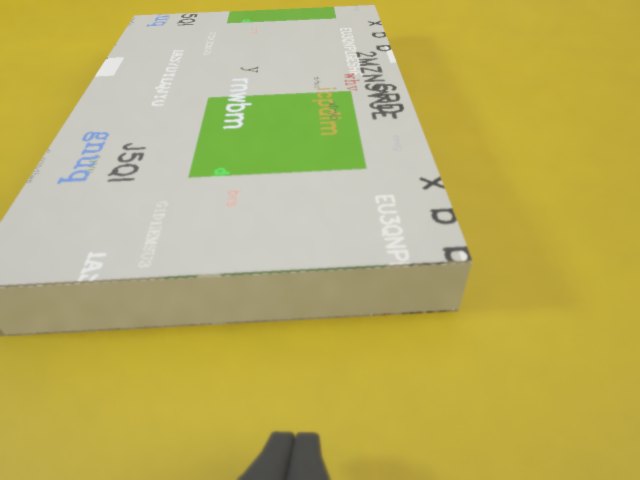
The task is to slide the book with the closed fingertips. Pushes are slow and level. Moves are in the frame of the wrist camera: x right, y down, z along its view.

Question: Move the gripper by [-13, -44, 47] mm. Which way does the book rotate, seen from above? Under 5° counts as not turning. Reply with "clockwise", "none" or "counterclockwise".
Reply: none

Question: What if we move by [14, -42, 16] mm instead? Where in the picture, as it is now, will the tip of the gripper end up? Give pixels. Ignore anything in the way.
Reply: [355, 249]

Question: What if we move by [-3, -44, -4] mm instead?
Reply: [279, 241]

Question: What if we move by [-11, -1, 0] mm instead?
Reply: [244, 432]

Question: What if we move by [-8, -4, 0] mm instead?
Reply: [260, 419]
